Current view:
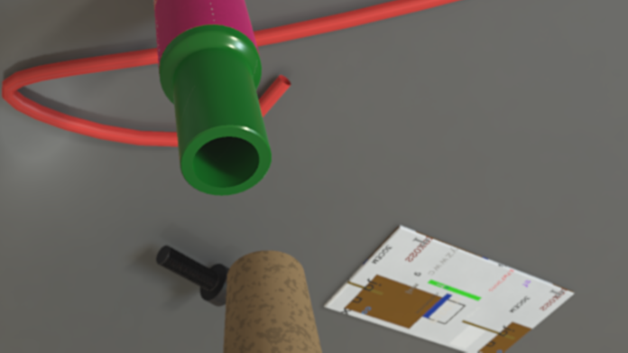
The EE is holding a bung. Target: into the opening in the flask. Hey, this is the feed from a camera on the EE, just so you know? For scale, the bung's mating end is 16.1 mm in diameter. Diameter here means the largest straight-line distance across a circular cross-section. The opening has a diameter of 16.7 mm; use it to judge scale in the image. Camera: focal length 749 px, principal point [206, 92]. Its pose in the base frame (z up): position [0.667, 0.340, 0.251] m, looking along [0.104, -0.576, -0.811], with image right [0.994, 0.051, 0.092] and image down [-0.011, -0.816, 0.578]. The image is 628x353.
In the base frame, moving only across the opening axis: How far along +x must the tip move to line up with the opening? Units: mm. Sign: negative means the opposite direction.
-0.4
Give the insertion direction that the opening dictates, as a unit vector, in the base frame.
[0.00, 0.00, -1.00]
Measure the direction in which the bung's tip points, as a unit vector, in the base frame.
[0.09, 0.01, -1.00]
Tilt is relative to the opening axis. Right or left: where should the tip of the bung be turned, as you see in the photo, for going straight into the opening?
left
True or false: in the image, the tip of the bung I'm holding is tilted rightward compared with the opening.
True
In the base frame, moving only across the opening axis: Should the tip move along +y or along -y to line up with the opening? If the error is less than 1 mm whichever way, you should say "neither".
-y
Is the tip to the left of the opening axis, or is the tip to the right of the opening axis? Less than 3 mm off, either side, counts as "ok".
right
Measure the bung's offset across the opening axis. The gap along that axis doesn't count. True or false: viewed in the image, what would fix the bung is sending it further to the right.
False
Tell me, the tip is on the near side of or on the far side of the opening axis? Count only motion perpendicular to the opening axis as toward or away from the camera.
near side
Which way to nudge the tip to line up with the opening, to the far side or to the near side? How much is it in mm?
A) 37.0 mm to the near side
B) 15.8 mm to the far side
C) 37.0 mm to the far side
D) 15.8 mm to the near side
B
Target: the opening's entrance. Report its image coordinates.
[226, 162]
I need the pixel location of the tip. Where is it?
[265, 276]
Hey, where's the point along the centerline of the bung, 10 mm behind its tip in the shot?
[269, 323]
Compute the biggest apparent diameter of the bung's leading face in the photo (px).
77 px
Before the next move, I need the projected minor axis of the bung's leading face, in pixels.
51 px
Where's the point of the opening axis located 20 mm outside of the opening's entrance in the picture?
[236, 220]
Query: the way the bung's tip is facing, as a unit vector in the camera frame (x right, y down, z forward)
[0.00, -0.58, 0.81]
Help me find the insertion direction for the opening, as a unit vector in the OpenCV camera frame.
[-0.09, -0.58, 0.81]
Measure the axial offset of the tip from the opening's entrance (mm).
50.4 mm
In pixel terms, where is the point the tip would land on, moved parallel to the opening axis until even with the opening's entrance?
[232, 109]
